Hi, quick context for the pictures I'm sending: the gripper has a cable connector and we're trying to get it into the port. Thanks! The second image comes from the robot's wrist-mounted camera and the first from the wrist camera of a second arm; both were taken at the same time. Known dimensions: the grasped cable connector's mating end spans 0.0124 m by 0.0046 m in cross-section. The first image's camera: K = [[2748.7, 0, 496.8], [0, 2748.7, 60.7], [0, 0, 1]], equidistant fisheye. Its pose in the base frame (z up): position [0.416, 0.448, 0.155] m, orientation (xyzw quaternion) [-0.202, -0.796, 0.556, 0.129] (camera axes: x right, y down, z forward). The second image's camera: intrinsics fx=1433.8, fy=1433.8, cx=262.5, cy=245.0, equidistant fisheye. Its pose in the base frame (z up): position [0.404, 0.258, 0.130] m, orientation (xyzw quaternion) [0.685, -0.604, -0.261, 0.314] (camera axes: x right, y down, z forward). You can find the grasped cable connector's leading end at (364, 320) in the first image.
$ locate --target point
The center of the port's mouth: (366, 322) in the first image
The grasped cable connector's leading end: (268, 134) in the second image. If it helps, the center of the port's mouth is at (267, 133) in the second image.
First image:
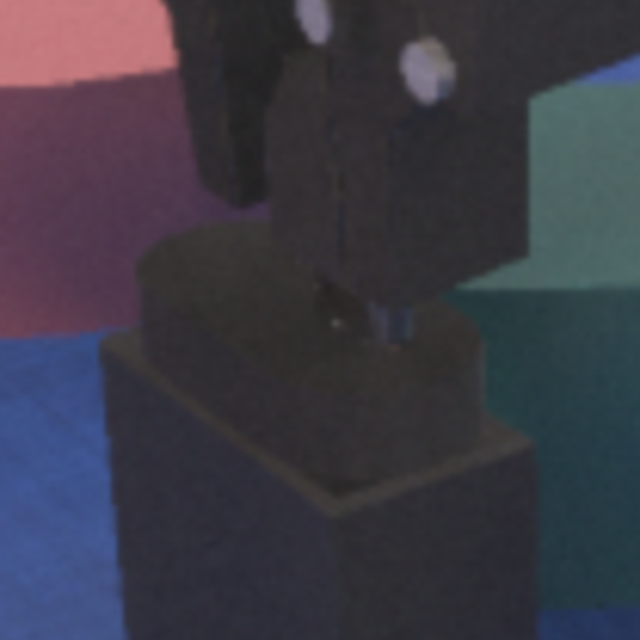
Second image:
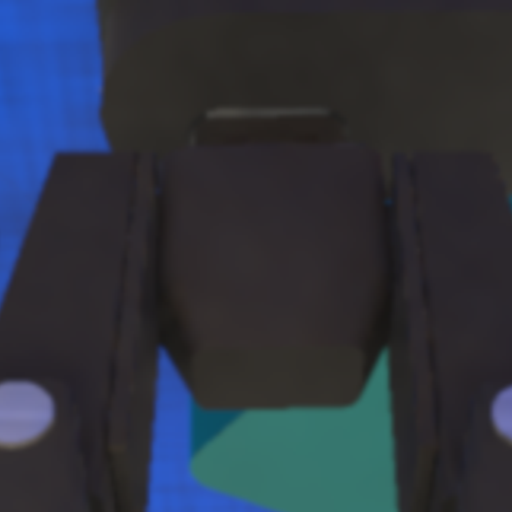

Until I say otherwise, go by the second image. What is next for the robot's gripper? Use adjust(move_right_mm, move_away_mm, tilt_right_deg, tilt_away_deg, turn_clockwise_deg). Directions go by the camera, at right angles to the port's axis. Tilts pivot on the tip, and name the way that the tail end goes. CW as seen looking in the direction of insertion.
adjust(0.0, 0.1, 0, 0, 0)

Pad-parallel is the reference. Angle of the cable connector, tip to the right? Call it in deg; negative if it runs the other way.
-2
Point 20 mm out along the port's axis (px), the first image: (357, 115)
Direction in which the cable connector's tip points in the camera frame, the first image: [0.02, 0.94, 0.35]
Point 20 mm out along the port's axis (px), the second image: (274, 328)
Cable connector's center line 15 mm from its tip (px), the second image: (274, 275)
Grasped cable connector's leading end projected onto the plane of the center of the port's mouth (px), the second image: (268, 132)
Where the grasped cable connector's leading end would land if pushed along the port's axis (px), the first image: (364, 322)
